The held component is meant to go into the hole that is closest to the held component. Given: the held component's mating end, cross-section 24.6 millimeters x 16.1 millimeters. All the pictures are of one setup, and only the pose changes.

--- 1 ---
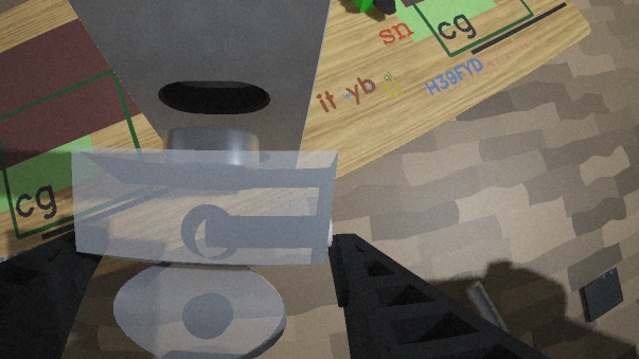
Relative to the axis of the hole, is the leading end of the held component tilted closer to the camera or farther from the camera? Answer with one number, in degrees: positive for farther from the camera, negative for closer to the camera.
0

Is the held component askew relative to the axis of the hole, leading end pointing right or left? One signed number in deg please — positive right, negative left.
0

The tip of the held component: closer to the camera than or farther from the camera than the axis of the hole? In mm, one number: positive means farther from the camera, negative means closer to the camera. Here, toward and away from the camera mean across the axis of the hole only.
0.0

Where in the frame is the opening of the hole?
(213,98)

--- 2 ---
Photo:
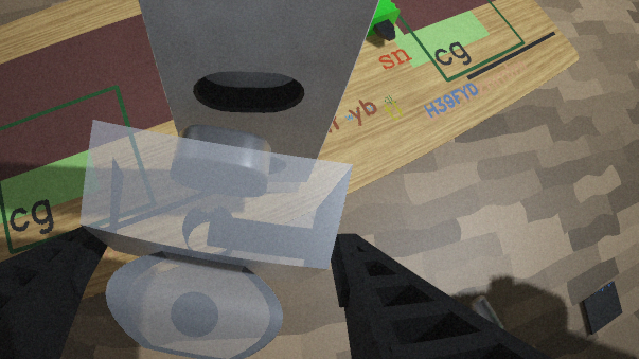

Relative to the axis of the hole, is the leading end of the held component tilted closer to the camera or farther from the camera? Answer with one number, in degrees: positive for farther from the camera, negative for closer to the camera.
+1

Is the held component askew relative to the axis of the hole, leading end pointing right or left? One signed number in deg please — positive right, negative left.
+7

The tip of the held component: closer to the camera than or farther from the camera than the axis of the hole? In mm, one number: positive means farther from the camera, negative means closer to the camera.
+3.5

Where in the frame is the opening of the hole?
(248,94)

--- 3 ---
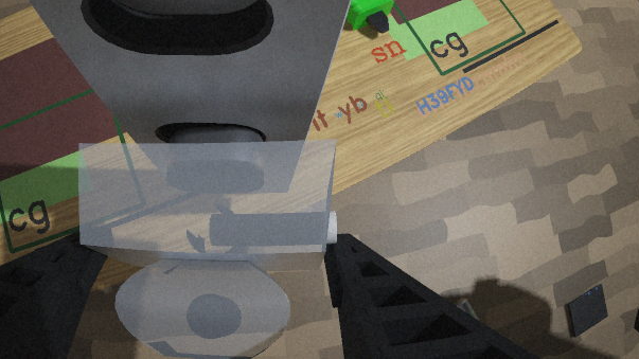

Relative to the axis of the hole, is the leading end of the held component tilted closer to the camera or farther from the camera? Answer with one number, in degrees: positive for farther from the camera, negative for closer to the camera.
+6

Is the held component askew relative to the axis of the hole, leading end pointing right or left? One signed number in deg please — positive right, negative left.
+1

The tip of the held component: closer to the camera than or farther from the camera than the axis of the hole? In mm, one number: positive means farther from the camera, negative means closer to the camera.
-2.6

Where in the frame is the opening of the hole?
(210,137)

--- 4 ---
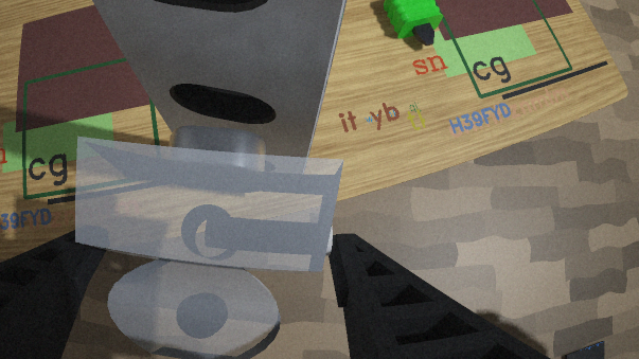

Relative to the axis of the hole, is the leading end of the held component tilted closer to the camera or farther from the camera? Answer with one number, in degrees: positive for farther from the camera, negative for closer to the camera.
+2

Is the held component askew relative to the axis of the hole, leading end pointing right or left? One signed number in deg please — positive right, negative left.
-7

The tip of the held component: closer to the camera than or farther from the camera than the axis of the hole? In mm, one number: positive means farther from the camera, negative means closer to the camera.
-3.3

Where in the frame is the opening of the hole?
(221,105)

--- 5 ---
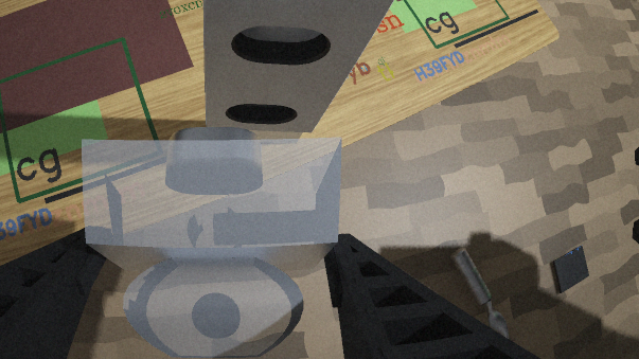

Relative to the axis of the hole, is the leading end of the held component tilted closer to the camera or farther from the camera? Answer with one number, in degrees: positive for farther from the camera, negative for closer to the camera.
+8

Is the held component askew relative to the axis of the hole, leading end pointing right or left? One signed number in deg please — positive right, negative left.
-3

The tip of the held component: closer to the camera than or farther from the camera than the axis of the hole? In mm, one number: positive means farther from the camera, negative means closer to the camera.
-1.9

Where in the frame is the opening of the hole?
(281,46)

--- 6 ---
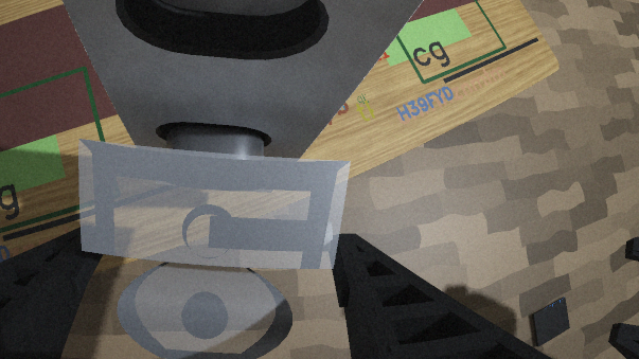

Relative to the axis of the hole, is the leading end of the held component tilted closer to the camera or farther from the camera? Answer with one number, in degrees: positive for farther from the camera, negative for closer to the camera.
0

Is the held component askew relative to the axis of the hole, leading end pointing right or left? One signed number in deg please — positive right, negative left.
0

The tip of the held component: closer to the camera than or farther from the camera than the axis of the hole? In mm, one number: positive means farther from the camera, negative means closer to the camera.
-1.3

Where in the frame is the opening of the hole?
(213,137)

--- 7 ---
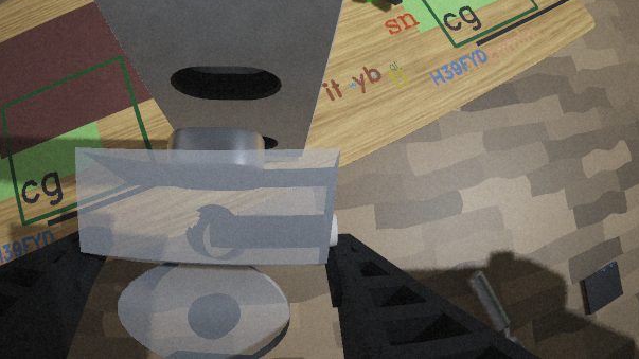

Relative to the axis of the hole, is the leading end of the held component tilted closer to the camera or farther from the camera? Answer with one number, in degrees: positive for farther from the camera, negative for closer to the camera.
+2

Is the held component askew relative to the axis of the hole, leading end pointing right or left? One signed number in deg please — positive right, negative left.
0

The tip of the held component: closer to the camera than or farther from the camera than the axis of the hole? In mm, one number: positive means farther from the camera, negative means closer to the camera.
+0.3

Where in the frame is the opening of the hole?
(225,84)

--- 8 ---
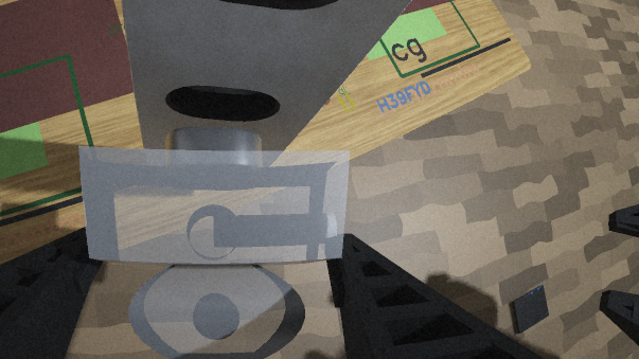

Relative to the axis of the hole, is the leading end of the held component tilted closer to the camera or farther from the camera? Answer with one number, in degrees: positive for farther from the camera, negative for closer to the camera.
0

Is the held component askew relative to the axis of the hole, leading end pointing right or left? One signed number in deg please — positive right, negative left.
-3

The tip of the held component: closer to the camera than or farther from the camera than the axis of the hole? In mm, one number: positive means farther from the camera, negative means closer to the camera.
+1.4

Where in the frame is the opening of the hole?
(222,105)
